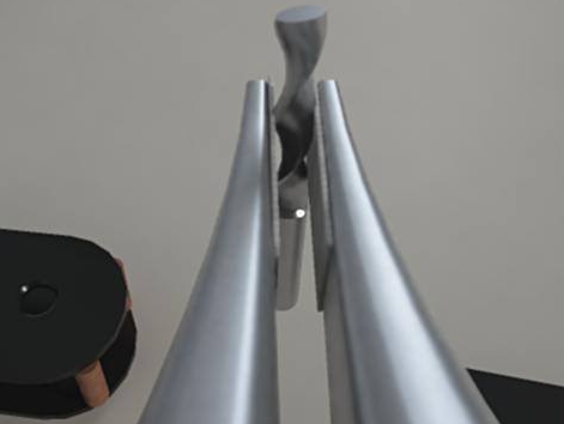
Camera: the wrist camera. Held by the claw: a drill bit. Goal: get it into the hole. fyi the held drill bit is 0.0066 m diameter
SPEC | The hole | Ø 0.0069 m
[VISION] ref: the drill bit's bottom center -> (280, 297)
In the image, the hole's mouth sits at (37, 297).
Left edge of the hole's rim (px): (19, 301)
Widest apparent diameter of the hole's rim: 37 px
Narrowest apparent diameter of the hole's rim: 29 px
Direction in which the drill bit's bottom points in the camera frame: [0.00, 0.68, 0.73]
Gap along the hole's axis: 3.4 mm
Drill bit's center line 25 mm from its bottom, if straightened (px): (286, 220)
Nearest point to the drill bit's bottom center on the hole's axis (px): (33, 289)
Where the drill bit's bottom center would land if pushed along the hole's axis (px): (280, 306)
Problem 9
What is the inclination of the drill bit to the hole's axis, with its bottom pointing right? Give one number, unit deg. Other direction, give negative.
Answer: 0.0
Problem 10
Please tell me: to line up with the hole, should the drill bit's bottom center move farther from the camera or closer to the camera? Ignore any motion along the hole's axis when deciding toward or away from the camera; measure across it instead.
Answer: Farther
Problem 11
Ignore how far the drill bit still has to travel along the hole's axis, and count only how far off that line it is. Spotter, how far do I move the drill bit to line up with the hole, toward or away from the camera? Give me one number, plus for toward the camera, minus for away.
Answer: -12.9 mm
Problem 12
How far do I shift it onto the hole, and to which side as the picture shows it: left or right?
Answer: 45.7 mm to the left
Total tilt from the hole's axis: 0.0°
